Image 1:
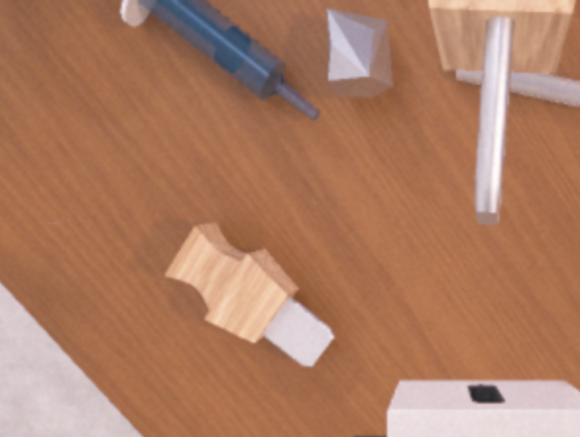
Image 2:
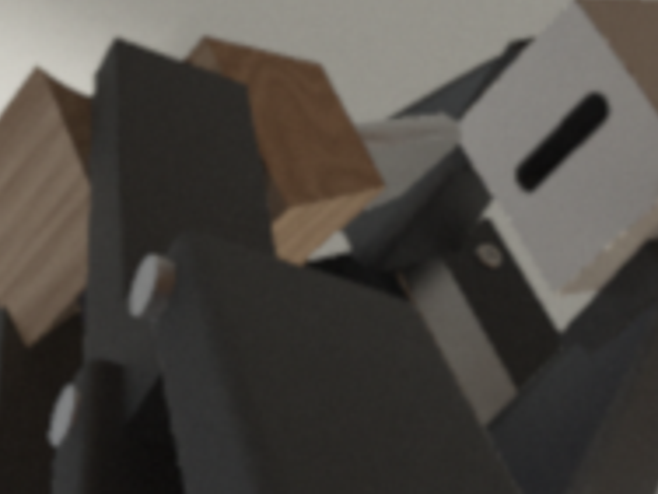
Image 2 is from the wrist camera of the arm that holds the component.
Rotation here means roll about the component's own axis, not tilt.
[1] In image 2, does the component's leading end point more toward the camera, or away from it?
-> Away
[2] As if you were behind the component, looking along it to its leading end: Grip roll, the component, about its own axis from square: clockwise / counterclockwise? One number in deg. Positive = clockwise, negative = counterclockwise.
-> 13
